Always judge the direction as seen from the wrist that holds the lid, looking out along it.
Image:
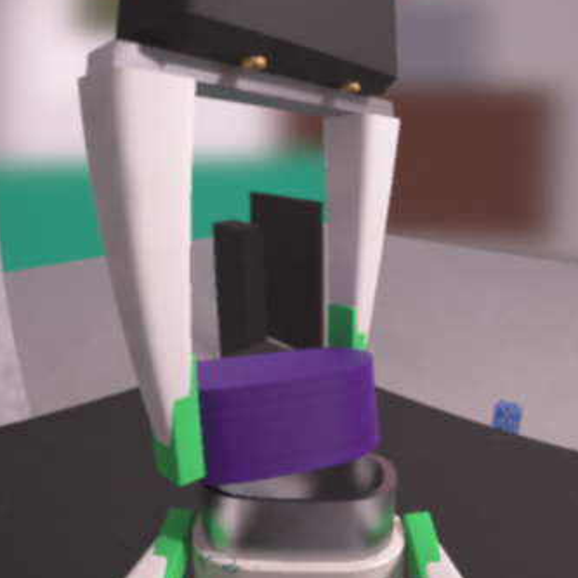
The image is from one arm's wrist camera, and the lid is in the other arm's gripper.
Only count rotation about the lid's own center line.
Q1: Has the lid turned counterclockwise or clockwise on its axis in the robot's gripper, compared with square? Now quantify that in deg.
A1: clockwise, 30.2 deg
